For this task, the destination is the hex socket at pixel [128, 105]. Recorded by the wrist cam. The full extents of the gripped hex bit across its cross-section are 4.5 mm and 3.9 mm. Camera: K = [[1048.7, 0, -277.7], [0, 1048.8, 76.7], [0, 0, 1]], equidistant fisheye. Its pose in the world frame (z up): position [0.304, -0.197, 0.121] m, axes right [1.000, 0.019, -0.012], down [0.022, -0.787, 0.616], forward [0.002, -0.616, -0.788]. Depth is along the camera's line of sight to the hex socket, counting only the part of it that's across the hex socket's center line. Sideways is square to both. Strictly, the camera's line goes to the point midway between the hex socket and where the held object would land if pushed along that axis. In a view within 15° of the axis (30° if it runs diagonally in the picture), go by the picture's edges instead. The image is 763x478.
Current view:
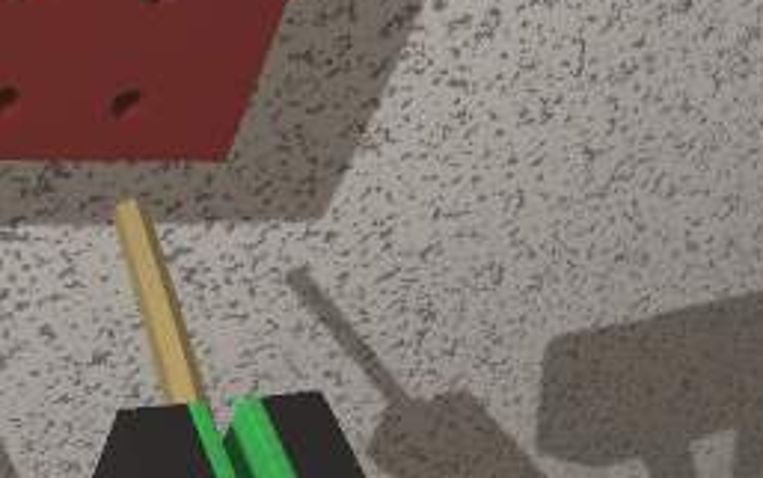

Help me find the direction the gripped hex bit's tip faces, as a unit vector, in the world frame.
[0.02, 0.03, -1.00]
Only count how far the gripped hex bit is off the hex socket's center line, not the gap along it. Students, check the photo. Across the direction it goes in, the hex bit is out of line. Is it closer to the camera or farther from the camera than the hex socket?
Farther
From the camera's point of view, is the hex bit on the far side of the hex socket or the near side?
The far side
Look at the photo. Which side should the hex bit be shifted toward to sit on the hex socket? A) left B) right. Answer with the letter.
B
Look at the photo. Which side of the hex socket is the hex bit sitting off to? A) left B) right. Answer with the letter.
A
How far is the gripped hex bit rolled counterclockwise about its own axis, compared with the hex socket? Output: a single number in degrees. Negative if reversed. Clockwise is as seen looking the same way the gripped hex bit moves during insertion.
0.8
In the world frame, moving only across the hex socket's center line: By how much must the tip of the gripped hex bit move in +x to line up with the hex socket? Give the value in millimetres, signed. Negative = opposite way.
1
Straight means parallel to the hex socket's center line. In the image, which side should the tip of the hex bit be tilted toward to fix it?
Left
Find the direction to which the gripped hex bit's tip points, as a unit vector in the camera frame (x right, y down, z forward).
[0.03, -0.64, 0.77]
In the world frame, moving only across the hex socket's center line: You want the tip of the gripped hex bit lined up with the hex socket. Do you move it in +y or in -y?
+y
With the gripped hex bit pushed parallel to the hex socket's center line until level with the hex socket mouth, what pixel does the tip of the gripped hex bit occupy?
[108, 153]
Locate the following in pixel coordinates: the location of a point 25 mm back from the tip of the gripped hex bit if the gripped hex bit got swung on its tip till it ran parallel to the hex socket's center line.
[186, 375]
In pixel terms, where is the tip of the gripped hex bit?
[129, 209]
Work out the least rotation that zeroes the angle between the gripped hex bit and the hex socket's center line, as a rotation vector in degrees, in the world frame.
[-2, 1, 0]
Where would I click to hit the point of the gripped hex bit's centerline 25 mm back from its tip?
[180, 380]
